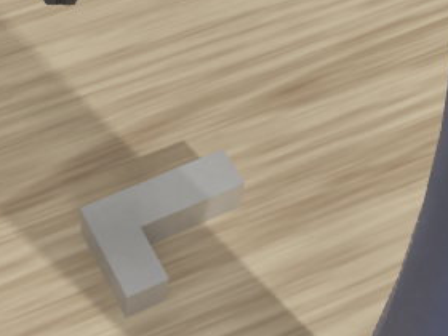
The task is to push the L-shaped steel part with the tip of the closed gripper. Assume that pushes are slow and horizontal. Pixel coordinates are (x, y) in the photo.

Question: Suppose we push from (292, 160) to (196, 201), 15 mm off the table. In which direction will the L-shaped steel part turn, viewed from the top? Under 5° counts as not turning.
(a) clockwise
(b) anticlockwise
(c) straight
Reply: c
